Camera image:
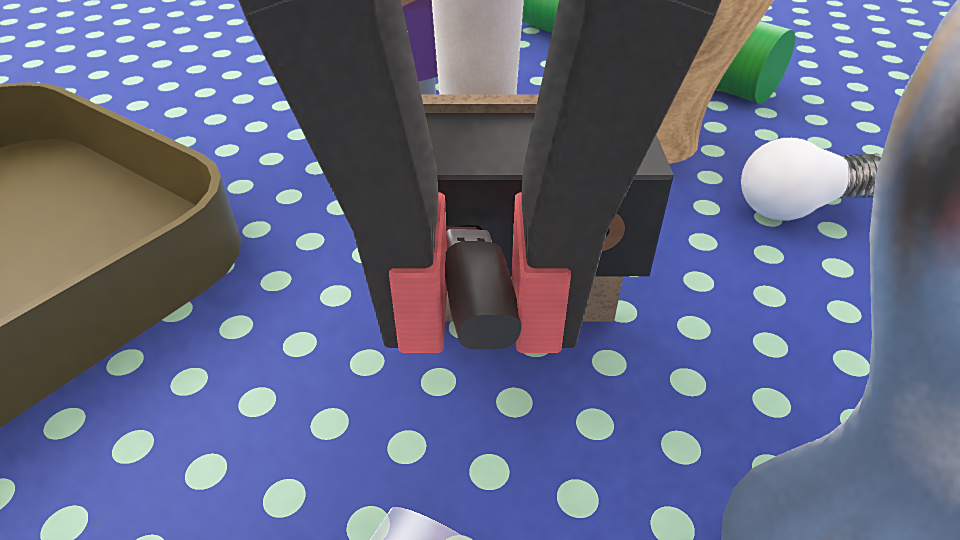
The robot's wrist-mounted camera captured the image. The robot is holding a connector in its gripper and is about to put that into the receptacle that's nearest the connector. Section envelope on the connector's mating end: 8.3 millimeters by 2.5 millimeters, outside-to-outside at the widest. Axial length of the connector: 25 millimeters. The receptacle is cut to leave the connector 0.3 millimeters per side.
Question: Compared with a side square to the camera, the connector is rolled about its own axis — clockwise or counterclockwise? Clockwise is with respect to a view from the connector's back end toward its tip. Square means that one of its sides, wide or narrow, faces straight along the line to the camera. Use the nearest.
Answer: Clockwise

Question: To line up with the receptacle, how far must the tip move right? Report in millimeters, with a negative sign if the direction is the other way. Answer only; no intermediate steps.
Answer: -1.6

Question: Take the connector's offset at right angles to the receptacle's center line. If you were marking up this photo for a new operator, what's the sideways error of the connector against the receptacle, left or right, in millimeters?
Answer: Right, 1.6 mm

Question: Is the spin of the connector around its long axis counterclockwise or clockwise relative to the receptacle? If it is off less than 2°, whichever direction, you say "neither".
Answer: Clockwise

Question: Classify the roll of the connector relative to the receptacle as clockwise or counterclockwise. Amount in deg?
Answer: Clockwise, 9.4°

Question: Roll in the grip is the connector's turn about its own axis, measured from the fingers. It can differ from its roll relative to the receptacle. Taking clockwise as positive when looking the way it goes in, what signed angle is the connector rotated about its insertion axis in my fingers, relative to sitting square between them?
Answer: 9.4°

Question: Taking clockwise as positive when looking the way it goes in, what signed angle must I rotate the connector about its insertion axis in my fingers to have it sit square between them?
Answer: -9.4°

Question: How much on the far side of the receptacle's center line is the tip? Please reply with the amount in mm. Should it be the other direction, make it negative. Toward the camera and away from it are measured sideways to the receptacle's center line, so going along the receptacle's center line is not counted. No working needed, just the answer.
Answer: -1.9

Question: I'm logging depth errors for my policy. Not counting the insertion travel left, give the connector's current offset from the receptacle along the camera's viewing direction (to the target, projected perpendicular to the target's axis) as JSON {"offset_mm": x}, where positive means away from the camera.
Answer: {"offset_mm": -1.9}

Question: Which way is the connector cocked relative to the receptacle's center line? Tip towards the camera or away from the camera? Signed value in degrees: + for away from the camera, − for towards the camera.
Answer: 0.5

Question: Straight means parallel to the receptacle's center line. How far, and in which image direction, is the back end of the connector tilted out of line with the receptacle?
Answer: 8.8° to the right

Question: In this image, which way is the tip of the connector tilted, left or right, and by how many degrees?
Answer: Left, 8.8 degrees

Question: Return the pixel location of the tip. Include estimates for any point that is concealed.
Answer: [467, 234]

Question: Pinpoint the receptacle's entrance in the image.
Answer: [458, 231]

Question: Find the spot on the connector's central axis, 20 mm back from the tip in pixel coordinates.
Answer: [485, 310]

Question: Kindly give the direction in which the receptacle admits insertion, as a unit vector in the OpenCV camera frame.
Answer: [0.00, -0.66, 0.75]

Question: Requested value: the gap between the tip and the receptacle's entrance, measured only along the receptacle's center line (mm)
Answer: 3.3 mm

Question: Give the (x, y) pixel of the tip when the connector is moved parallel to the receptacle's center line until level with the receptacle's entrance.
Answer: [467, 223]
